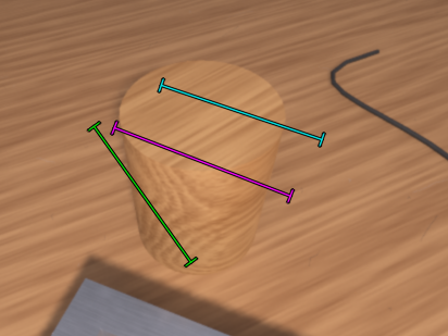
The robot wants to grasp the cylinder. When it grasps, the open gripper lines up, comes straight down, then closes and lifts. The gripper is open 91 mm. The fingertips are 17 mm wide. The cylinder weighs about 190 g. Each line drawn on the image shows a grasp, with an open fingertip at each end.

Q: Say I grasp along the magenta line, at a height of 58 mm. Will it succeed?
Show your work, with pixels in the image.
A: Open fingertips: [114, 127] and [290, 196]
Way in: clear.
The fingers overlap it by 26 mm from their tips.
Width at the pads: 68 mm
Once gripped, the pads press on it head-on.
Weight: about 190 g
Center of mass: [198, 174], 5 mm horizontally from the middle of where it's gripped
The pads can hold that.
Answer: Yes
